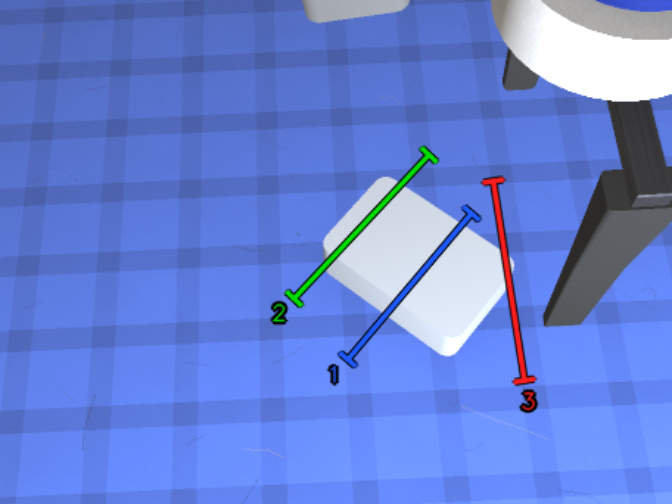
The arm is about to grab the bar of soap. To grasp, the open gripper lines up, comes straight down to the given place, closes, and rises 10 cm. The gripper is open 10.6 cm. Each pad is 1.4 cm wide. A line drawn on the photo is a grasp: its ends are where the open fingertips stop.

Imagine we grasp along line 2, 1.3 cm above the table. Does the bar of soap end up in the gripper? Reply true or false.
true
